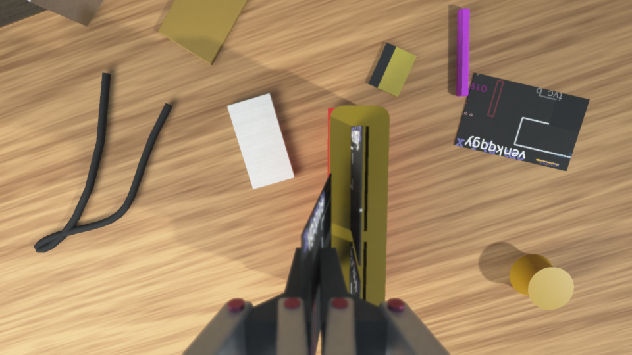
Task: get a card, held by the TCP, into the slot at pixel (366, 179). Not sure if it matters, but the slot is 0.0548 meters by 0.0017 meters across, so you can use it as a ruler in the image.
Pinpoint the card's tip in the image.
(330,224)
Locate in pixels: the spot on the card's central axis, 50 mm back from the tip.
(318,267)
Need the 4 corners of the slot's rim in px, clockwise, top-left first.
(365,127), (369,127), (367,230), (363,230)
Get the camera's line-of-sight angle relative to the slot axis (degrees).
10°
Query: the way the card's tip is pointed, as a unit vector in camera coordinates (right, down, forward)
[0.13, -0.21, 0.97]
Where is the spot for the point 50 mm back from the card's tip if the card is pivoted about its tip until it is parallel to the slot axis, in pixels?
(331,257)
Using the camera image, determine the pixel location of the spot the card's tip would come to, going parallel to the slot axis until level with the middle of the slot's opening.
(330,222)
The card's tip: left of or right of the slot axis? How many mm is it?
left, 18.3 mm
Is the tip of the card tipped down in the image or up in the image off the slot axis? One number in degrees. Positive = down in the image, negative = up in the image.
-5
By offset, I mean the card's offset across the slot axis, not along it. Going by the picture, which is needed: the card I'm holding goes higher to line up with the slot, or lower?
higher
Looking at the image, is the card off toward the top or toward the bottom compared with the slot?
It's off toward the bottom of the image.
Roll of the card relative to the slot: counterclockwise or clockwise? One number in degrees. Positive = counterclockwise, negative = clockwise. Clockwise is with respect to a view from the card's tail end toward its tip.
0
